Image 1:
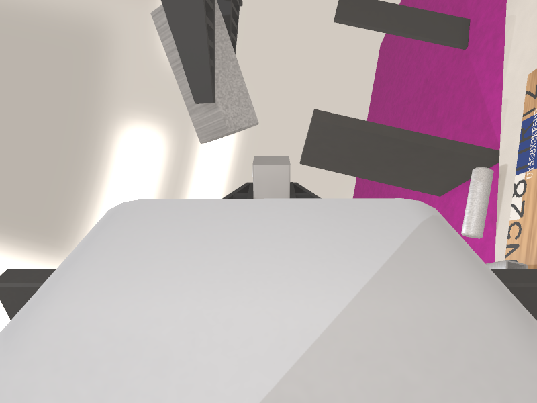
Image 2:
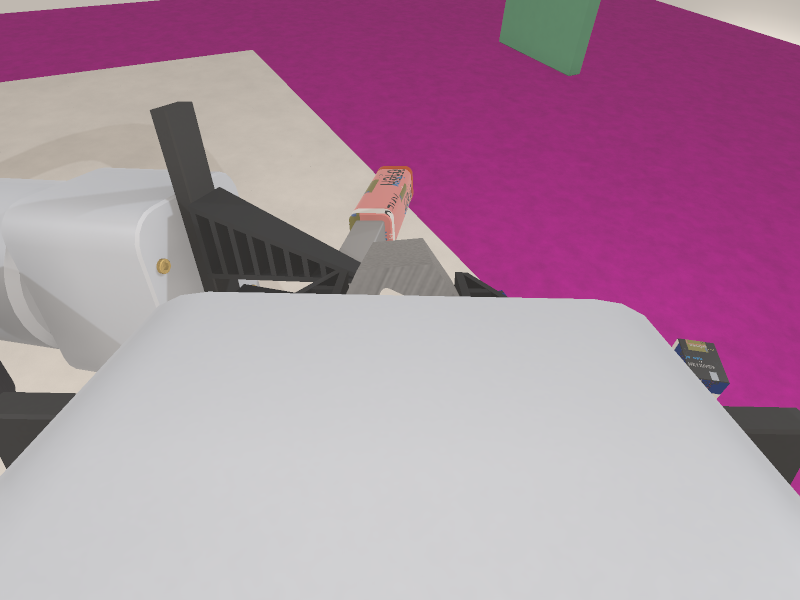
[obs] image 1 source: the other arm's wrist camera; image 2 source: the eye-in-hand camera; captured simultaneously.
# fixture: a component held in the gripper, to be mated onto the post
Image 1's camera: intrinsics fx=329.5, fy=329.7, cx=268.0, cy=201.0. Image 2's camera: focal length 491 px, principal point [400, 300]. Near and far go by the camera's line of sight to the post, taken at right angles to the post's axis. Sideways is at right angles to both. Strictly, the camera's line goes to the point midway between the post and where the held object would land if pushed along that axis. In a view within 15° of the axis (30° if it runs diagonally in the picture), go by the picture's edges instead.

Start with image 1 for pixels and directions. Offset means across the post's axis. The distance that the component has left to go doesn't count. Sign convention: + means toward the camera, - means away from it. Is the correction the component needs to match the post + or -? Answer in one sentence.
The correction is +.

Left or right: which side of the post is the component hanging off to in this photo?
left

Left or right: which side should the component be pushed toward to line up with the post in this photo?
right

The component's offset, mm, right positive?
-15 mm

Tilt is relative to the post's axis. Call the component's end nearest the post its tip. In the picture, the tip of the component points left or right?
right

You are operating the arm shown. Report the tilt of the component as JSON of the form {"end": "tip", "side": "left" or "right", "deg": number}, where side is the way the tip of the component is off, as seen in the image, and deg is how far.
{"end": "tip", "side": "right", "deg": 18.2}

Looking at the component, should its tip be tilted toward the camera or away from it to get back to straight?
away

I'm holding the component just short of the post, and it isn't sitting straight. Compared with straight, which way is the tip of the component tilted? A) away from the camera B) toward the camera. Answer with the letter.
B
